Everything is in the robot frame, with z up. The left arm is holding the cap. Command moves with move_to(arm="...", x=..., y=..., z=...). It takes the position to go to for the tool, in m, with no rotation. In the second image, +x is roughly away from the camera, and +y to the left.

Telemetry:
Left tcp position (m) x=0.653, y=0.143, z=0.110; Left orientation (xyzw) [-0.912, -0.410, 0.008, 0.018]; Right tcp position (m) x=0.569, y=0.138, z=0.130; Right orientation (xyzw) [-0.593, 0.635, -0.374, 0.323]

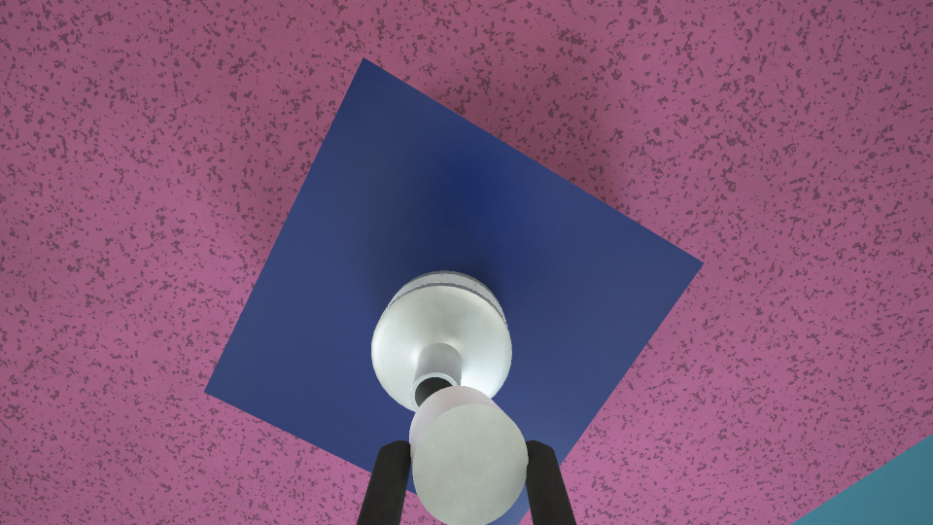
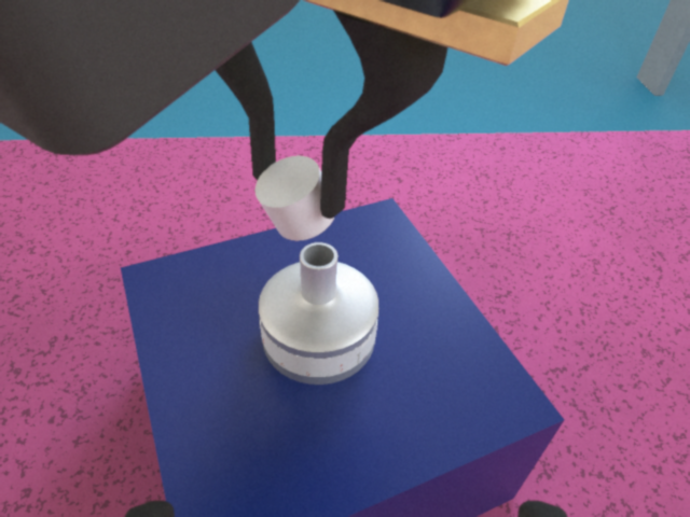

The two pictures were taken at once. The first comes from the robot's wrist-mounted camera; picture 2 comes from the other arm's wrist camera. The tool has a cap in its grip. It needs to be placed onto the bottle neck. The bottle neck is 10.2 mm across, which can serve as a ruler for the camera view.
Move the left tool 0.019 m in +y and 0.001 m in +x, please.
move_to(arm="left", x=0.654, y=0.162, z=0.110)
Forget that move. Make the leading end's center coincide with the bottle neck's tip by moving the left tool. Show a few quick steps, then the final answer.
Now at x=0.653, y=0.143, z=0.110
Move by x=-0.004, y=-0.003, z=-0.011
x: 0.653 - 0.004 = 0.649
y: 0.143 - 0.003 = 0.140
z: 0.110 - 0.011 = 0.099
So: move_to(arm="left", x=0.649, y=0.140, z=0.099)
